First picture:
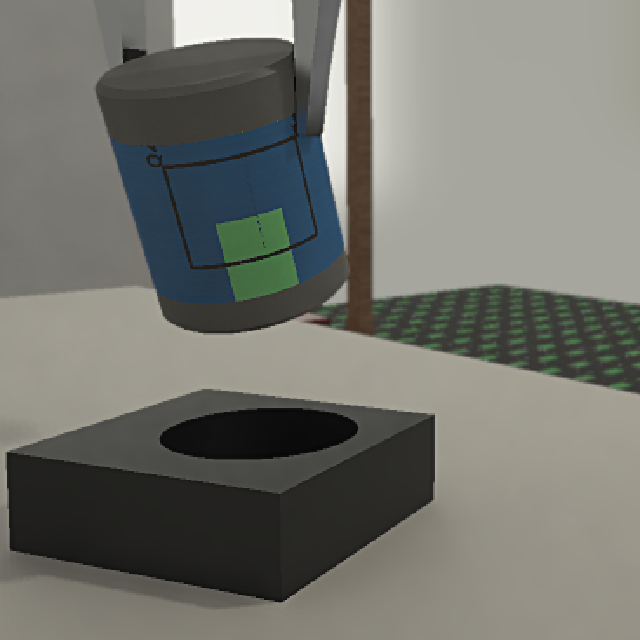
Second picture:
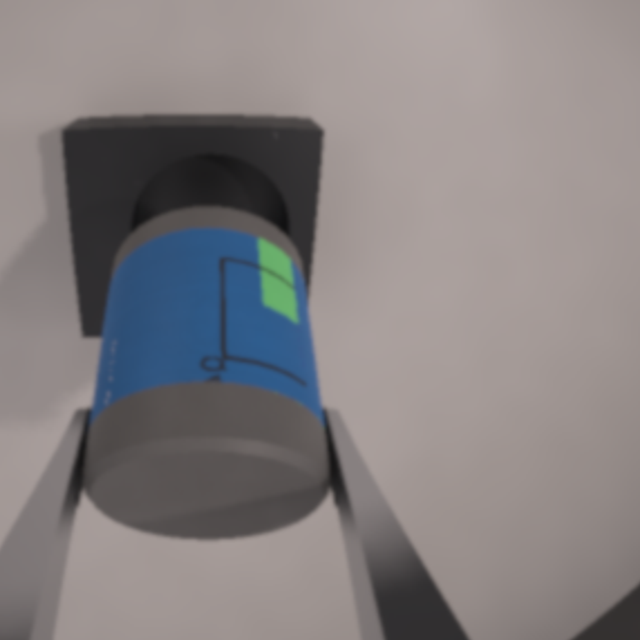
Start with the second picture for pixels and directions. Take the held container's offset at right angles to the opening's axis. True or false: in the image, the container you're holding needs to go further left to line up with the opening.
False

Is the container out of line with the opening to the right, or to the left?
left

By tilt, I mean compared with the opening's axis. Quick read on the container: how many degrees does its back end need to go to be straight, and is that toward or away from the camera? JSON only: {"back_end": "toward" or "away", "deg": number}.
{"back_end": "toward", "deg": 20}
